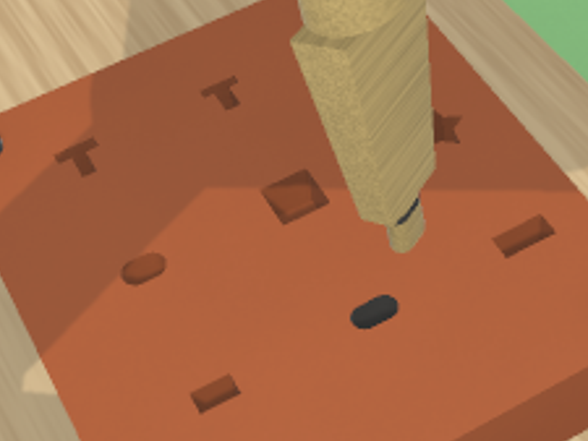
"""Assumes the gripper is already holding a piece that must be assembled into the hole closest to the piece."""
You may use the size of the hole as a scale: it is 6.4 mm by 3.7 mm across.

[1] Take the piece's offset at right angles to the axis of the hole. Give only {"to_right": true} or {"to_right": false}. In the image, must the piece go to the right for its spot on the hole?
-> {"to_right": false}
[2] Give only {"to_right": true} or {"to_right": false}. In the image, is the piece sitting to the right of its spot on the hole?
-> {"to_right": true}
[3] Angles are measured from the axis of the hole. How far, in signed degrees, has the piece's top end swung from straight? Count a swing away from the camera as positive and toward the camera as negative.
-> +11°
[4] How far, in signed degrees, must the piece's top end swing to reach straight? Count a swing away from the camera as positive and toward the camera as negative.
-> -11°
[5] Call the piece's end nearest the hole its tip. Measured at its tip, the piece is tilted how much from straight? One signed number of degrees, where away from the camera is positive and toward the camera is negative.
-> -11°
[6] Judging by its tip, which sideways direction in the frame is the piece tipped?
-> Right
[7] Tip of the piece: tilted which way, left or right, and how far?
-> 5° to the right
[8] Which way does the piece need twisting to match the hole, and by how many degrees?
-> Clockwise, 33°
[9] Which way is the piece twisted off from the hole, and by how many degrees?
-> Counterclockwise, 33°
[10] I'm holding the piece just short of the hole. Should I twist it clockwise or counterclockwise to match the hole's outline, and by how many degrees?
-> Clockwise, 33 degrees.
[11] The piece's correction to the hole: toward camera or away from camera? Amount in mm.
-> Toward camera, 2.7 mm.
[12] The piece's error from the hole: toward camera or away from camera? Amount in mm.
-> Away from camera, 2.7 mm.
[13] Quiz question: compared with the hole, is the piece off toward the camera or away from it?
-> Away from it
